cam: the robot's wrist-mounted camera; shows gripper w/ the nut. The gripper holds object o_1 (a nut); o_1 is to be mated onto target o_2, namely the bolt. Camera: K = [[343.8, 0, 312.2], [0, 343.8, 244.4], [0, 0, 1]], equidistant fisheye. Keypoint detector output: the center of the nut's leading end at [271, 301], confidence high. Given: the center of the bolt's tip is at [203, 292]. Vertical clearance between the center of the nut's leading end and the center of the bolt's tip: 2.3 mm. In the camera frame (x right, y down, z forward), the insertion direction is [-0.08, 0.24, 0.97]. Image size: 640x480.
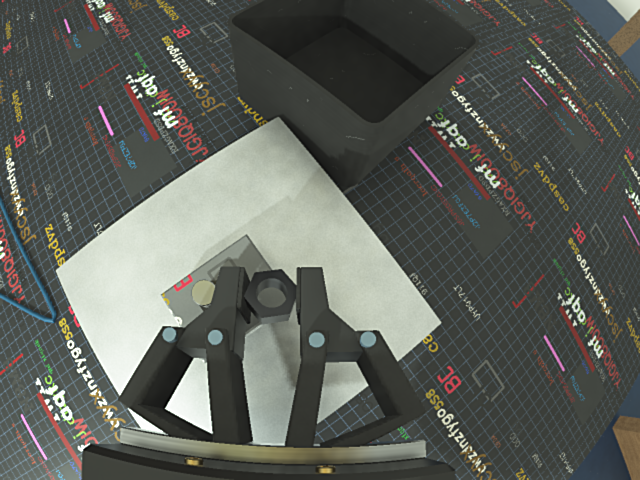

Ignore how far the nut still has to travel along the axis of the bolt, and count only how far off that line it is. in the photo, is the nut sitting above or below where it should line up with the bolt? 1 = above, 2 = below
2
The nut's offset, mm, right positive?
24.9 mm
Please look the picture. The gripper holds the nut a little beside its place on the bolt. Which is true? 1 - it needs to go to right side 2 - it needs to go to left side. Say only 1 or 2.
2
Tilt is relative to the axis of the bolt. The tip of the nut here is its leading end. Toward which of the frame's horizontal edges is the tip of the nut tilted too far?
Toward the bottom edge
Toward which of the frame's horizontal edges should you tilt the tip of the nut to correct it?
Toward the top edge
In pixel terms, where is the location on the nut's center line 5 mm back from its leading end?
[271, 296]
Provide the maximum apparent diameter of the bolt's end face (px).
26 px
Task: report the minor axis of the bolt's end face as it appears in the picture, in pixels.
25 px
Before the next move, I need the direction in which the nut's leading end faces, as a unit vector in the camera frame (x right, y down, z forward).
[-0.13, 0.47, 0.87]
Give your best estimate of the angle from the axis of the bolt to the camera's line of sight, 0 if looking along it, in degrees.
14.8°
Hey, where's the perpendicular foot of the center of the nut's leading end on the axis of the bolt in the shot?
[202, 291]
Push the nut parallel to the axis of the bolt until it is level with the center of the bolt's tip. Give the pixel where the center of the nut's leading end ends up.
[271, 301]
